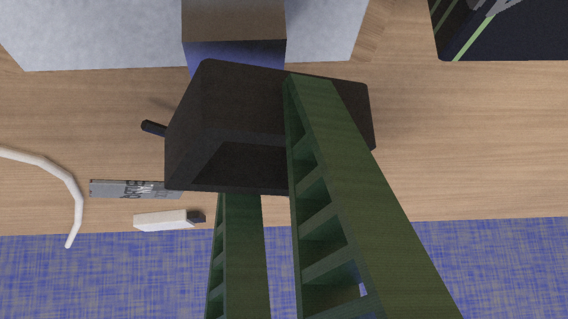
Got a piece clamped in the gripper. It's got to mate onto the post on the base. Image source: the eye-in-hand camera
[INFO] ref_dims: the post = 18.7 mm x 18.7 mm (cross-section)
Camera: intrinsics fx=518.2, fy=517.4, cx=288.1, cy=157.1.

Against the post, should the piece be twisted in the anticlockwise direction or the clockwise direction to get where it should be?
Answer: anticlockwise
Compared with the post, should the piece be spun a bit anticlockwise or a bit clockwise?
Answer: anticlockwise
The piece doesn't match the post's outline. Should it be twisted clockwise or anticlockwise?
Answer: anticlockwise
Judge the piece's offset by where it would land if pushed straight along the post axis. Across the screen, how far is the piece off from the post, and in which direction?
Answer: 4 mm to the right
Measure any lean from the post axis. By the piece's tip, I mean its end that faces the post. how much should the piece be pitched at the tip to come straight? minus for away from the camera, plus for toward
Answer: +2°
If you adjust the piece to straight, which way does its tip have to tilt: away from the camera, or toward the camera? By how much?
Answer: Toward the camera, 2 degrees
